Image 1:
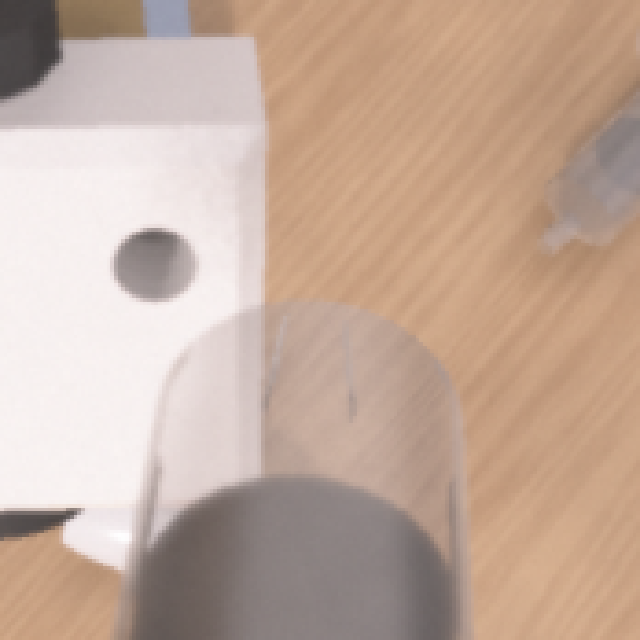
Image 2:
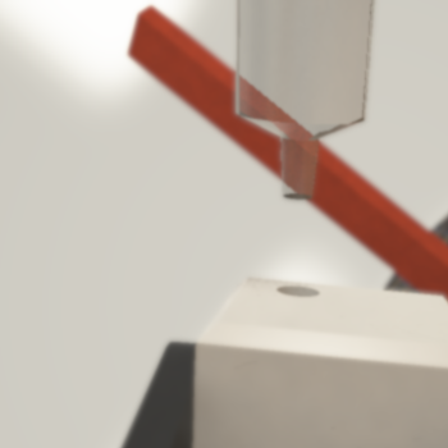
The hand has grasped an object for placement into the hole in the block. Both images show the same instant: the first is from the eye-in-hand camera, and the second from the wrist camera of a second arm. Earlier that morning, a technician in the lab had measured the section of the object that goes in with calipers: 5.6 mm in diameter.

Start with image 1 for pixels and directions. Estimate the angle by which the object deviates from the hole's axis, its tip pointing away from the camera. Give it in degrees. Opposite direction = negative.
2
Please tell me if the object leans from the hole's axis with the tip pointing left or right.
right
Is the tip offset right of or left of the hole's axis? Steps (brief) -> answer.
Tip at [314, 332], hole at [155, 265]
Gap along the axis ≈ 11.9 mm
Pushed straight in, it lands at [300, 239]
Its miss has a component of 146.9 px right
Scale that way ≈ 14.35 px/mm
Offset = 146.9 / 14.35 = 10.2 mm
Final answer: right
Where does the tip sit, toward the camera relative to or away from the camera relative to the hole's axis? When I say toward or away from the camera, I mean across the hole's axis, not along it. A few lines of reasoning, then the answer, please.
Image 1: tip at [314, 332], hole at [155, 265]
Image 2: tip at [297, 196], hole at [298, 291]
Let g be the gap along the axis, d the offset away from image 1's camera, and s the offset to the right in image 1
s ≈ 10.2 mm
In image 1 it looks 4.6 mm out along the axis: 0.51 g + 0.86 d - 0.07 s = 4.6
In image 2 it looks 14.0 mm out along the axis: 0.97 g + 0.01 d + 0.24 s = 14.0
Solving: g = 11.9 mm, d = -0.9 mm
Final answer: toward
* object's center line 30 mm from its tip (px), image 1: [293, 634]
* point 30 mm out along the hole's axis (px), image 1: [164, 536]
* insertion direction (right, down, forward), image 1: [-0.04, -0.63, 0.78]
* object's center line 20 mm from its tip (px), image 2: [303, 53]
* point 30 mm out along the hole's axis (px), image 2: [317, 62]
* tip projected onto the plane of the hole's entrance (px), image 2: [291, 274]
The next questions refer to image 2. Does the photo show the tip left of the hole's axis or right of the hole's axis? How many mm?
left, 1.3 mm
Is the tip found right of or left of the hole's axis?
left
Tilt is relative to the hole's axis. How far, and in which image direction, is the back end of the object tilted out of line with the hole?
2° to the left
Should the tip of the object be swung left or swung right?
It should be swung left.
